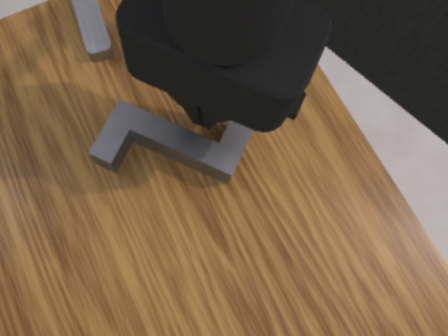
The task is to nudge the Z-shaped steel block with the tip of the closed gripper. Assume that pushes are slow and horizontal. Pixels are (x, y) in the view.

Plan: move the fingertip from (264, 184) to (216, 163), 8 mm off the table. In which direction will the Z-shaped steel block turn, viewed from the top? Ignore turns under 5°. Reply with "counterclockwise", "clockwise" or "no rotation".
no rotation
